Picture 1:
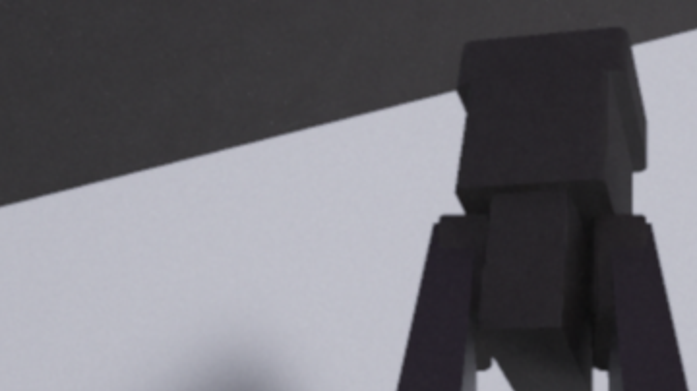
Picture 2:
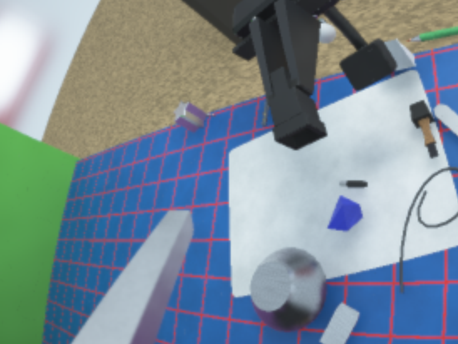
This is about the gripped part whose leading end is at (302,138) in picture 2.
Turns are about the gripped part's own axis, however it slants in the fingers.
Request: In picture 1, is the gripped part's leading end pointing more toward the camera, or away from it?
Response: away

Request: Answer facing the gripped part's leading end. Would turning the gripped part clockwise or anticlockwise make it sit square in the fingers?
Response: anticlockwise

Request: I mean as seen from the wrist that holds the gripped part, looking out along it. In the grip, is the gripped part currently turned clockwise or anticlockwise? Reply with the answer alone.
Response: anticlockwise

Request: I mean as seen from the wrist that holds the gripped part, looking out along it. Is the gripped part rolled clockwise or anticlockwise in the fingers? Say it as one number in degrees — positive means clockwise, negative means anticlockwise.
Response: -12
